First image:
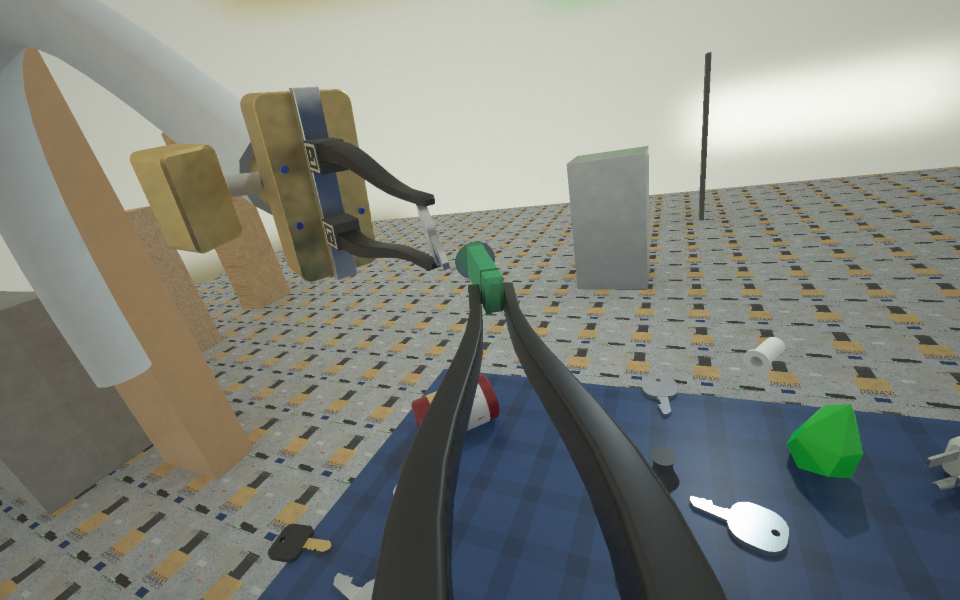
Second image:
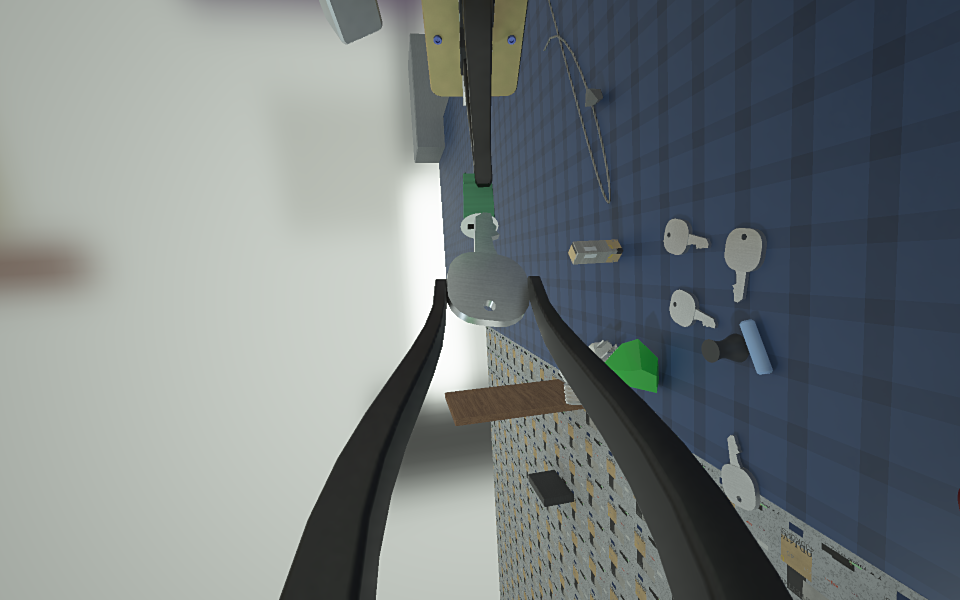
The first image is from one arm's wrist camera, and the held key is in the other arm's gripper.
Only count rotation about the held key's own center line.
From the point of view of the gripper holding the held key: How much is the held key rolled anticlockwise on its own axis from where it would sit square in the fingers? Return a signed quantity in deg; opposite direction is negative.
-11

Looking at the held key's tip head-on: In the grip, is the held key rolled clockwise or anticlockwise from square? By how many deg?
11° anticlockwise

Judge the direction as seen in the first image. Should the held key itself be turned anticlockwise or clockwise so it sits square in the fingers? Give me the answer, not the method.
Clockwise

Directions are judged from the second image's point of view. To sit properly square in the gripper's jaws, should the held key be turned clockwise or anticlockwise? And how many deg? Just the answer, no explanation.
11° anticlockwise
